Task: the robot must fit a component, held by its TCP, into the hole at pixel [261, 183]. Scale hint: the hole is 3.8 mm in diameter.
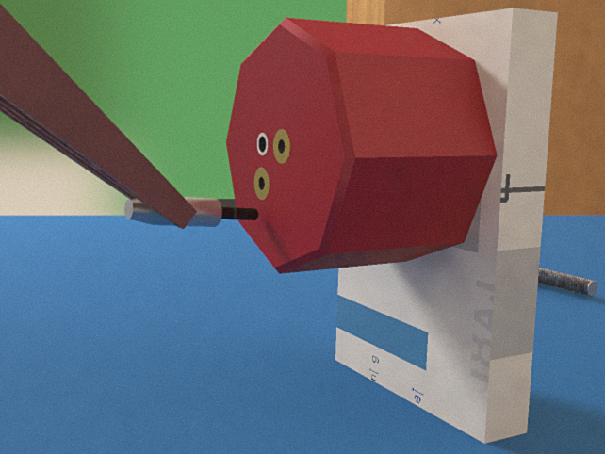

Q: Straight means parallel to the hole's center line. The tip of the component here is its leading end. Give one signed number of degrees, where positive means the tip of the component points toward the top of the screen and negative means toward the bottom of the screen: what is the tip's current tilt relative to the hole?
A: -5
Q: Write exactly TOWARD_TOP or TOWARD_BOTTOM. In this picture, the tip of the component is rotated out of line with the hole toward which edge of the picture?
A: TOWARD_BOTTOM
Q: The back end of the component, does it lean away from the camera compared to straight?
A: No
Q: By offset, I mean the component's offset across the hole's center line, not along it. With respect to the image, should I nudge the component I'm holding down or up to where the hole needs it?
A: up
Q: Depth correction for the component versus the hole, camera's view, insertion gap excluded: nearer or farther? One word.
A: nearer
